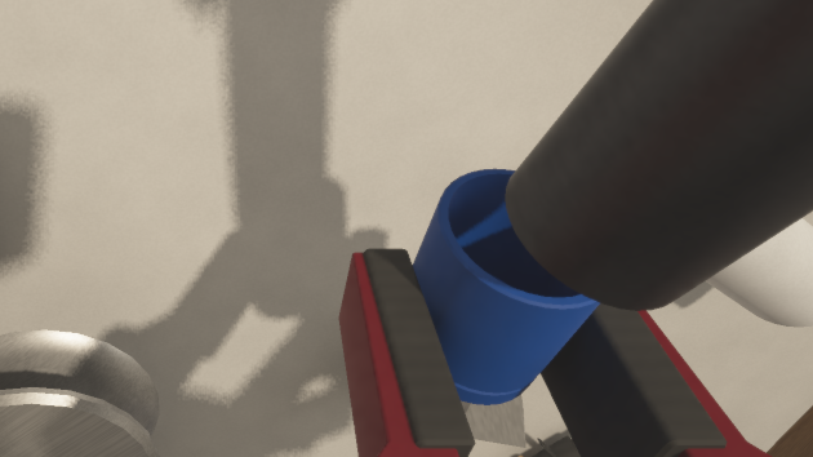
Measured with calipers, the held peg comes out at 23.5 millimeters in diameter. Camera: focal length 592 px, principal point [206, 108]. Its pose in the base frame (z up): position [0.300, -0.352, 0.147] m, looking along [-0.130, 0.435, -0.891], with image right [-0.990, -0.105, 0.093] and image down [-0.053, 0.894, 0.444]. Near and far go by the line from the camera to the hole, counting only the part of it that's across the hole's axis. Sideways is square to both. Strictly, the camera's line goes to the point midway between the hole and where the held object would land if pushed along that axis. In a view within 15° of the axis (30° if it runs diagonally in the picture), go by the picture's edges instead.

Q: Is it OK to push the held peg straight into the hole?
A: No. Swing the held peg's rear end 8 deg left, pivoting on its leading end. Move the held peg 6.7 mm left and 5.3 mm to the far side. Then guide it straight in.

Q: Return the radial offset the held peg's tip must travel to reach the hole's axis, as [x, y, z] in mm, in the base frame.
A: [0.6, -2.2, -8.2]

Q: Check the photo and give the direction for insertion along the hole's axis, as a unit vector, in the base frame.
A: [-0.13, 0.96, -0.27]

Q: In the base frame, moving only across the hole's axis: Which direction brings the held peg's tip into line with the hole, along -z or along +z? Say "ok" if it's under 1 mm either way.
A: -z

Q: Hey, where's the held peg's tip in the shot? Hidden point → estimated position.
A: [588, 231]

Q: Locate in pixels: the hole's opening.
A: [526, 229]

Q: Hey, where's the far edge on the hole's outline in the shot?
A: [554, 188]

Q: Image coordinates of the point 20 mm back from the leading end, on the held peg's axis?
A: [690, 137]

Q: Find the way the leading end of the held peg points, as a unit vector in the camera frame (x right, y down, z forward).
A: [-0.10, 0.68, 0.73]

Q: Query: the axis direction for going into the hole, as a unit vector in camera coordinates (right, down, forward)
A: [0.00, 0.74, 0.67]

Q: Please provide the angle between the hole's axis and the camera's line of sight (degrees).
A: 45

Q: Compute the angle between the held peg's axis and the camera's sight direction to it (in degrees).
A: 48

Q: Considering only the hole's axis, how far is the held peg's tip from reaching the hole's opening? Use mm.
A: 11.1 mm

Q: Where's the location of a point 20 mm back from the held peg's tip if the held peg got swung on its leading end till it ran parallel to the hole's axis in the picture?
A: [664, 125]

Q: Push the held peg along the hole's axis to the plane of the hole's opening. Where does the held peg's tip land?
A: [556, 276]
